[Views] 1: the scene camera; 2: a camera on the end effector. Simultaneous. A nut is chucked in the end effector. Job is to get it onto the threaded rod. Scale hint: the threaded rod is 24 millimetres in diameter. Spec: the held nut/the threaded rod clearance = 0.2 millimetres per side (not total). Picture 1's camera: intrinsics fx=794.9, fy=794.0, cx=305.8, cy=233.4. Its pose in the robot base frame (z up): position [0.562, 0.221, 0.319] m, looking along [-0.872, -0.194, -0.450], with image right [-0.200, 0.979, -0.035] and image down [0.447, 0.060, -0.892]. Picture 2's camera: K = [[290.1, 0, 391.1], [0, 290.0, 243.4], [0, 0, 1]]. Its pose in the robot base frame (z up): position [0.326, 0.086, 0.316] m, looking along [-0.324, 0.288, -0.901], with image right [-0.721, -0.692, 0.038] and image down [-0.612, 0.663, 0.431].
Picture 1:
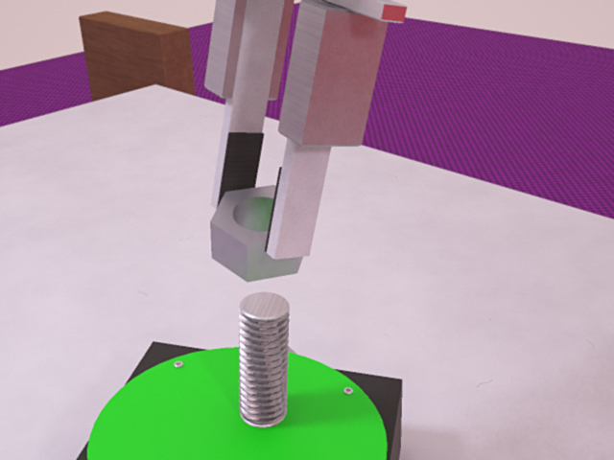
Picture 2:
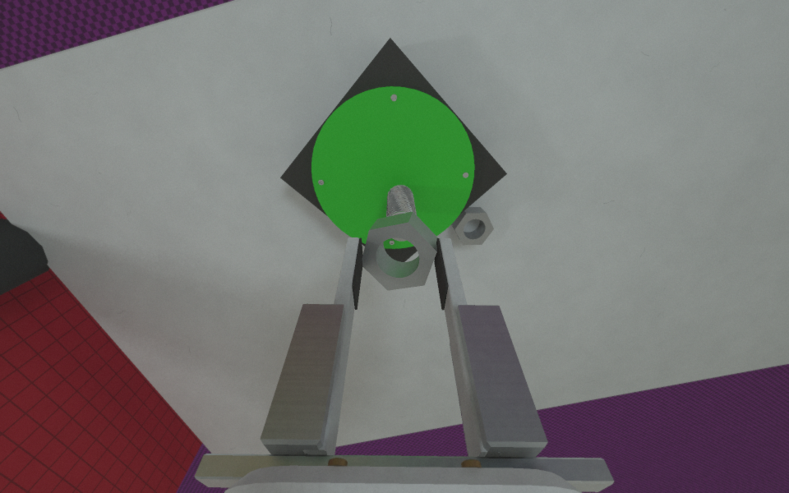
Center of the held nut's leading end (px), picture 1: [260, 250]
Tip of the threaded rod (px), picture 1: [264, 304]
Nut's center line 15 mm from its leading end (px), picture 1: [261, 223]
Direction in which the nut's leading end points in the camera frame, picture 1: [-0.04, 0.78, 0.63]
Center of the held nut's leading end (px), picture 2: [402, 244]
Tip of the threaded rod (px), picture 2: [401, 227]
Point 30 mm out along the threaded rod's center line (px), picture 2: [402, 248]
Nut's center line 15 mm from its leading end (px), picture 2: [398, 254]
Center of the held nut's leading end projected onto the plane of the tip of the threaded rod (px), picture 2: [401, 224]
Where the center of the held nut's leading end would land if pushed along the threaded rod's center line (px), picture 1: [260, 305]
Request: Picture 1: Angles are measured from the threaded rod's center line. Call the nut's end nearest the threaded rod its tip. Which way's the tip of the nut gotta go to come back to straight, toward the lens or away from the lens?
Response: Toward
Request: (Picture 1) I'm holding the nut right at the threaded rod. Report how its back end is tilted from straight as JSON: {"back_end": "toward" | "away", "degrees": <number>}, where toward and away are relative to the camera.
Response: {"back_end": "toward", "degrees": 11}
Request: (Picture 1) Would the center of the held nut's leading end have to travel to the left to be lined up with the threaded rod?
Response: No
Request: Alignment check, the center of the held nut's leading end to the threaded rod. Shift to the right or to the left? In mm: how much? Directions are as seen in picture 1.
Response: 2 mm right
